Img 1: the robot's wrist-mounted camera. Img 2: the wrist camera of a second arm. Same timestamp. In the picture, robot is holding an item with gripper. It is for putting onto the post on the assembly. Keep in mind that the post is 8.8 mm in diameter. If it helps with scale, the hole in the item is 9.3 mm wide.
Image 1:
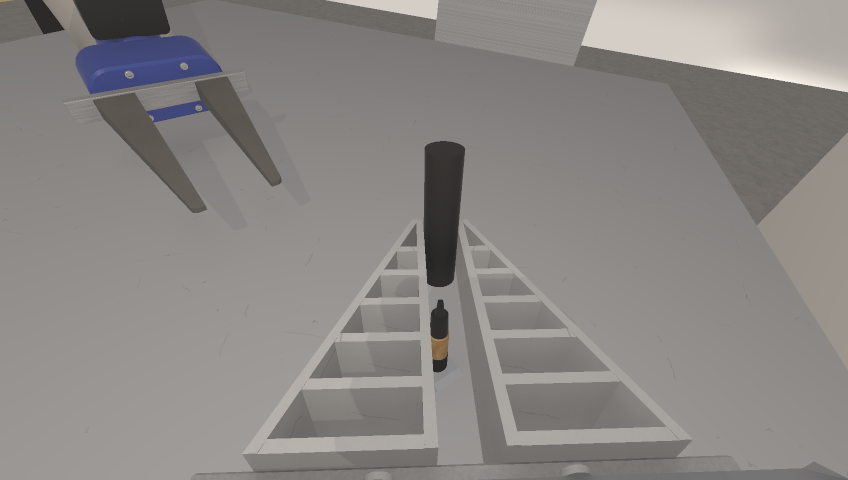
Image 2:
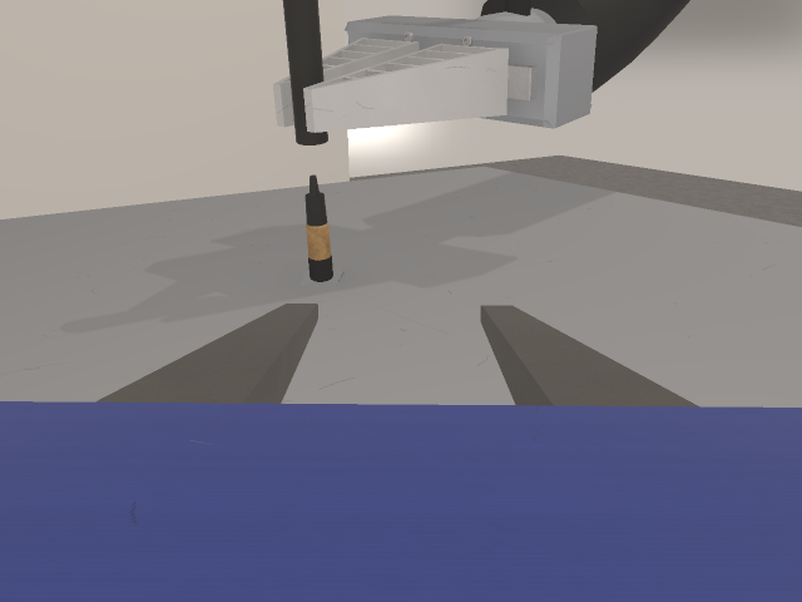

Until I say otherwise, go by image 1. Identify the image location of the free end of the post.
(440, 301)
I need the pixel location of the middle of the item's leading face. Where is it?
(438, 276)
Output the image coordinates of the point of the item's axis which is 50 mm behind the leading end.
(444, 163)
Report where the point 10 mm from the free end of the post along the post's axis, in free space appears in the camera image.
(441, 284)
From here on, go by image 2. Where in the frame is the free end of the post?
(313, 175)
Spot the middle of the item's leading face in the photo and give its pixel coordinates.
(312, 141)
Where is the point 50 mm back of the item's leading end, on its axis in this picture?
(301, 8)
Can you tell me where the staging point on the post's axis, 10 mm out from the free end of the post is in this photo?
(311, 152)
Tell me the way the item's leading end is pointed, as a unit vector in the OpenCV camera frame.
[0.03, 0.90, 0.43]
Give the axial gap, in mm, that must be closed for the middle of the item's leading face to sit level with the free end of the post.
14.5 mm
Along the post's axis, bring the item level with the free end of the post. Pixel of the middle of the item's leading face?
(315, 176)
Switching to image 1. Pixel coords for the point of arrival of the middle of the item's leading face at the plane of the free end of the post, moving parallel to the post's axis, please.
(437, 301)
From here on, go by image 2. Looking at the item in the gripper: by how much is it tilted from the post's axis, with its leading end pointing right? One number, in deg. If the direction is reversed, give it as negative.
0
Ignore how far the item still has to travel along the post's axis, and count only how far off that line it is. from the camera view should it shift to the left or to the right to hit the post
to the left
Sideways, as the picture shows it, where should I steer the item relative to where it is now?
Further left
